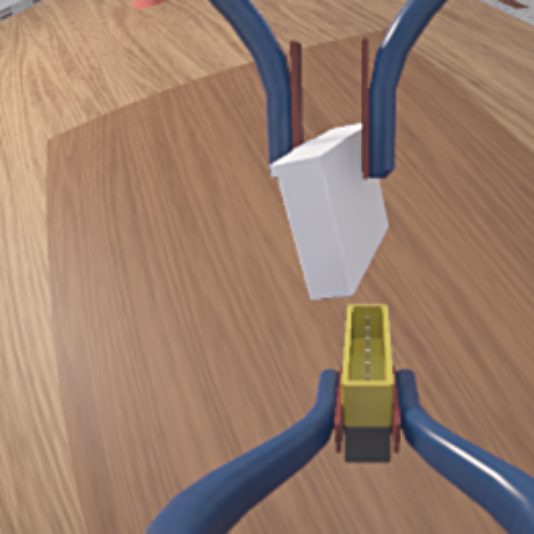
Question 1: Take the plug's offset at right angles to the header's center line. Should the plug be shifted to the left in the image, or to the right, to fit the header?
It should be shifted to the right.

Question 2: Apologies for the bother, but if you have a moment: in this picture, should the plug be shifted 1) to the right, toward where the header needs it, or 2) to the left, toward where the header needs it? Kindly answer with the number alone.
1

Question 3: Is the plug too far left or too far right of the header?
left

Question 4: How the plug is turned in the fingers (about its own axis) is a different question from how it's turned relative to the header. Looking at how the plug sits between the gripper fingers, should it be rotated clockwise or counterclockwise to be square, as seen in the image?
Counterclockwise

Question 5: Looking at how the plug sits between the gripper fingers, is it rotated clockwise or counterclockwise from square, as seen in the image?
Clockwise

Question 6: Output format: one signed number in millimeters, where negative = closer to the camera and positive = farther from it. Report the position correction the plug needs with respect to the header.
10.5

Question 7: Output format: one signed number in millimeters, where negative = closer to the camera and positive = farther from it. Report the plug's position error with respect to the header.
-10.5

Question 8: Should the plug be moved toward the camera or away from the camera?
away from the camera

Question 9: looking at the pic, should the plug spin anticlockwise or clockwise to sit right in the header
anticlockwise

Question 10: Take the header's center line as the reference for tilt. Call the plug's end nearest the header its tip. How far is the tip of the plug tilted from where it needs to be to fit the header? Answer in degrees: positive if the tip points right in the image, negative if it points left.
+12°

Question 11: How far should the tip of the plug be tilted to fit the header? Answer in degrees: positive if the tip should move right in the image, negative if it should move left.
-12°
